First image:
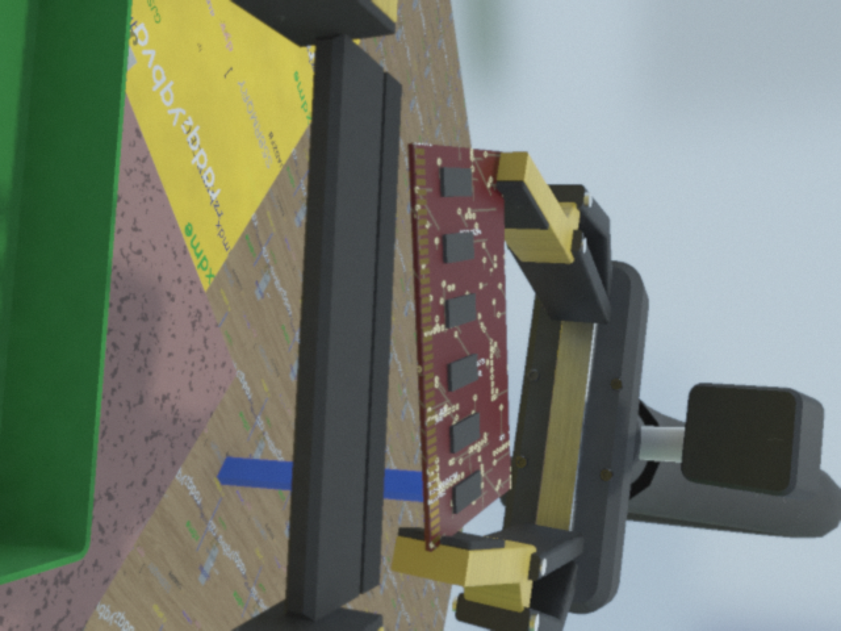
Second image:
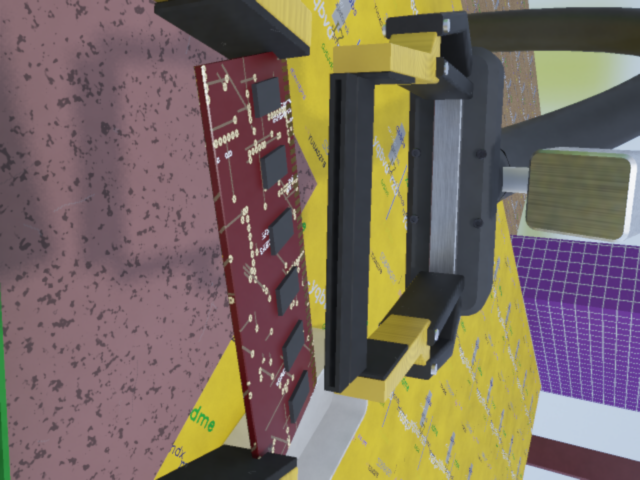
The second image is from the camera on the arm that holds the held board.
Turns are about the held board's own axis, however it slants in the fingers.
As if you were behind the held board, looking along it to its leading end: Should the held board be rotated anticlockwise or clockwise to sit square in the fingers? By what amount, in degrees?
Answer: 0°
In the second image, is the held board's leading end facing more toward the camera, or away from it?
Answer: Away
